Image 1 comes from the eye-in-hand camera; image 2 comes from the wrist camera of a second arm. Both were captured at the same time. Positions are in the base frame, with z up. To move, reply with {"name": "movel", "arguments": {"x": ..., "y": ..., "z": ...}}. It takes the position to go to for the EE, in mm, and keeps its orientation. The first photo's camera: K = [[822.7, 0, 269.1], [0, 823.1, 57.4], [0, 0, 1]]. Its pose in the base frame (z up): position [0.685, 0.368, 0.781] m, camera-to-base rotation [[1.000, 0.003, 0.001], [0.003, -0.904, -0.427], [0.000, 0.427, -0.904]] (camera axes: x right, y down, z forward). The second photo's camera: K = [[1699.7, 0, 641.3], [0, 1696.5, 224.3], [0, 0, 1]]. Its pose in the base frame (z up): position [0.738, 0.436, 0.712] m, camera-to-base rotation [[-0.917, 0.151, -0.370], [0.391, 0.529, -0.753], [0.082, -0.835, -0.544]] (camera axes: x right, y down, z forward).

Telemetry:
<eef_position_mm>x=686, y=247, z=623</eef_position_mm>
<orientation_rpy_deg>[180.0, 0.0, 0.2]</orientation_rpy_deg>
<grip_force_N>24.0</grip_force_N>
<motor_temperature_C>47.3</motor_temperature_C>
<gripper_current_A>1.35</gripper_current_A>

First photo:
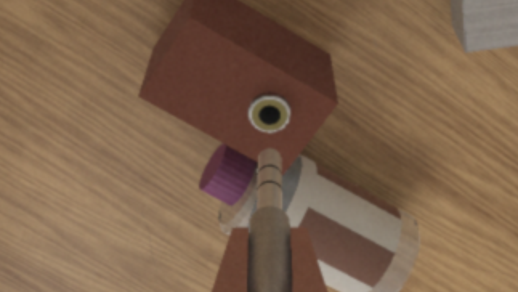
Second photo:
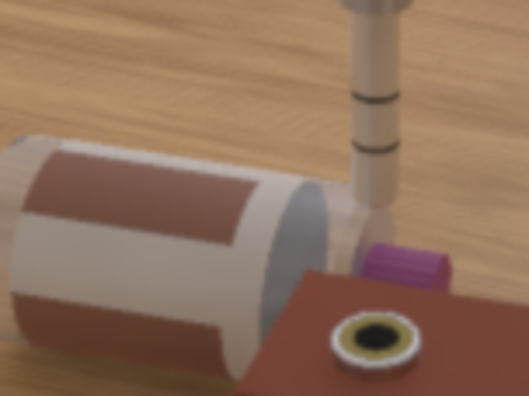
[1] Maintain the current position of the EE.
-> {"name": "movel", "arguments": {"x": 686, "y": 247, "z": 623}}

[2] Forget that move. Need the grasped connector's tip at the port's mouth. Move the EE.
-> {"name": "movel", "arguments": {"x": 686, "y": 247, "z": 600}}

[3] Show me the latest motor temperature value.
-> 47.3 C
